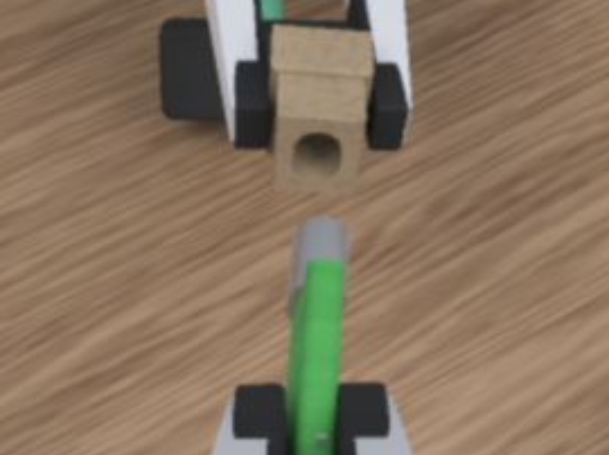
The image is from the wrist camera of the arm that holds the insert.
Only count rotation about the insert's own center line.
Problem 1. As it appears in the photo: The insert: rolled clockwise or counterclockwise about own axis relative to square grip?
Clockwise
